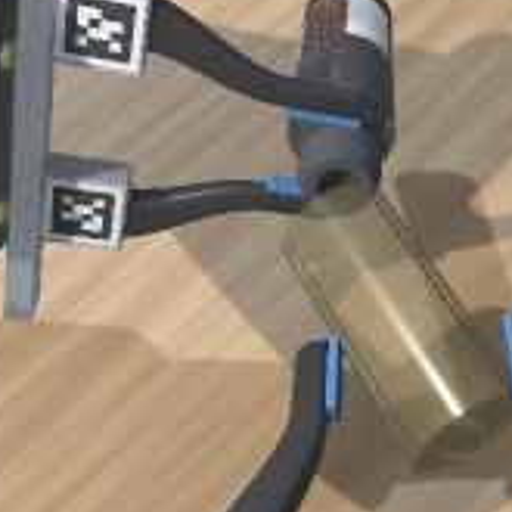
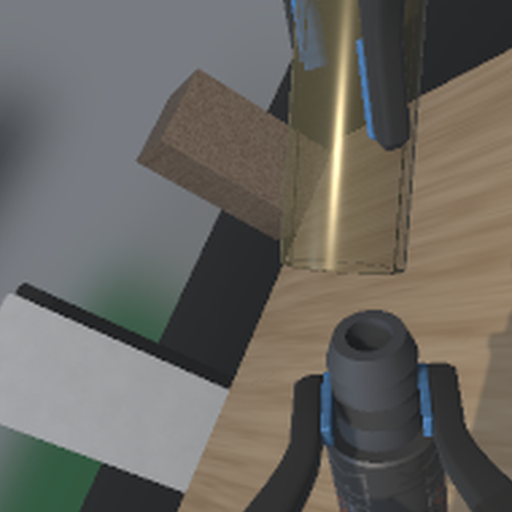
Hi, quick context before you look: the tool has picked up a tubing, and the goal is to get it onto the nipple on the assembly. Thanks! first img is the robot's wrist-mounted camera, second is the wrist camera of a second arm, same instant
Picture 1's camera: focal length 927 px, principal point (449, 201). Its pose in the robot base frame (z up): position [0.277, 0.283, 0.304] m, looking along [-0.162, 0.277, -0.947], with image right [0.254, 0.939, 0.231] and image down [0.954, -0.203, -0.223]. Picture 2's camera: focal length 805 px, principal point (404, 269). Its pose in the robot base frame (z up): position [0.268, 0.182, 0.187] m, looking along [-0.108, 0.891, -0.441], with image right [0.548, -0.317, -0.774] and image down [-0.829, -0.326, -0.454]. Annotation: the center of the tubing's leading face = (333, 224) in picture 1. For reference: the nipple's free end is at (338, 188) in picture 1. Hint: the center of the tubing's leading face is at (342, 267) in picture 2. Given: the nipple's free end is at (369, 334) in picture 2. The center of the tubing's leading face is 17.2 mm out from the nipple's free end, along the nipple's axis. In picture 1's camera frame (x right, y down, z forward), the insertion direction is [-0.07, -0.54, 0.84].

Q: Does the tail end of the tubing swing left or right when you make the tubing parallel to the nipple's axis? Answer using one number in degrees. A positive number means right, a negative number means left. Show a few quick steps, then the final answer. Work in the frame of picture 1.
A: Leading end at (333, 224)
30 mm back along its center line: (415, 347)
If it were straight, that would be at (327, 328)
The difference has a component of 91.4 px right
At about 6.03 px/mm, that's 91.4 / 6.03 = 15.2 mm
Its tail end leans asin(15.2 / 30) = 30° that way, so its leading end points left
Answer: -30
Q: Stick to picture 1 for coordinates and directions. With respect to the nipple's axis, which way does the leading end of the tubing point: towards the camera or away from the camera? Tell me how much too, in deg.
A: Towards, 18°
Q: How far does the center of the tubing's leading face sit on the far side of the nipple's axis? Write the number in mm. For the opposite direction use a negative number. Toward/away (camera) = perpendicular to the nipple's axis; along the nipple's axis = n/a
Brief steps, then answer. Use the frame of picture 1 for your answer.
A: Picture 1: leading end at (333, 224), nipple at (338, 188)
Picture 2: leading end at (342, 267), nipple at (369, 334)
Let g be the gap along the axis, d the offset away from picture 1's camera, and s the offset to the right in picture 1
s ≈ -0.4 mm
In picture 1 it looks 6.7 mm out along the axis: 0.53 g + 0.85 d = 6.7
In picture 2 it looks 12.2 mm out along the axis: 0.73 g + 0.06 d + 0.68 s = 12.2
Solving: g = 17.3 mm, d = -2.9 mm
Answer: -2.9
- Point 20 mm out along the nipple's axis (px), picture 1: (334, 244)
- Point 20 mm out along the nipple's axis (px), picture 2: (356, 249)
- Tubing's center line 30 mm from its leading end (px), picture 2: (355, 90)
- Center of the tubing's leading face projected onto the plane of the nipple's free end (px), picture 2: (354, 339)
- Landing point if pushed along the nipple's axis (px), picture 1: (336, 176)
